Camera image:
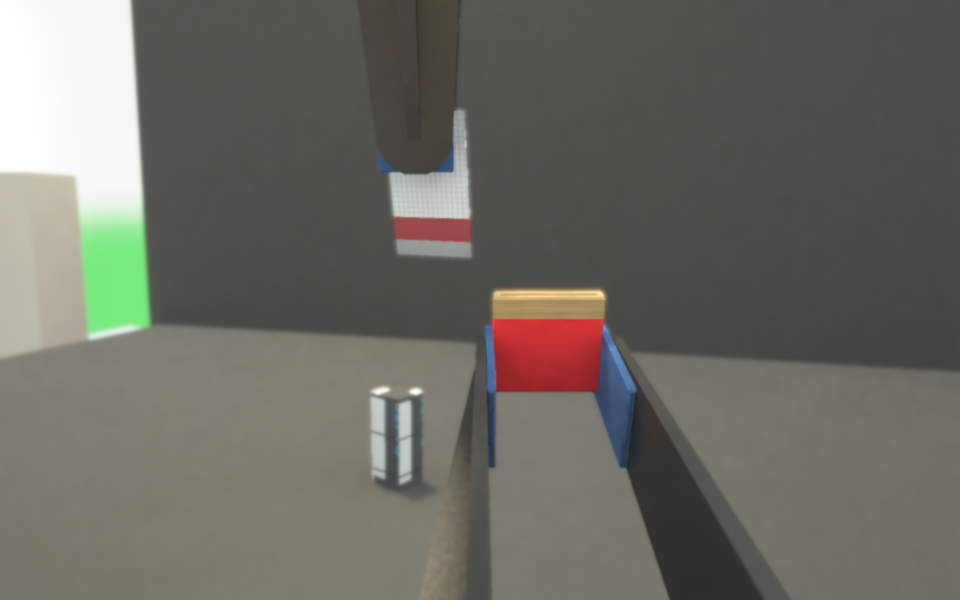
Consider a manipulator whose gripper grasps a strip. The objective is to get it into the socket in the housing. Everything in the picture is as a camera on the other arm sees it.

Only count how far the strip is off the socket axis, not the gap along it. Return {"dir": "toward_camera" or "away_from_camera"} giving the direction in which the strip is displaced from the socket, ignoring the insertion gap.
{"dir": "away_from_camera"}
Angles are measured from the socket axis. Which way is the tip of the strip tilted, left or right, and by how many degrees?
Right, 2.5 degrees
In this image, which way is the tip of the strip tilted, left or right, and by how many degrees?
Right, 2.5 degrees
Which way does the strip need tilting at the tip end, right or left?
Left
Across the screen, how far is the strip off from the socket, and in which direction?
27.2 mm to the left
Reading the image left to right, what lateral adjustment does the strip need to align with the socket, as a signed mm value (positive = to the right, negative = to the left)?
+27.2 mm
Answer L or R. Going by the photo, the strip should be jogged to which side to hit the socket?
R
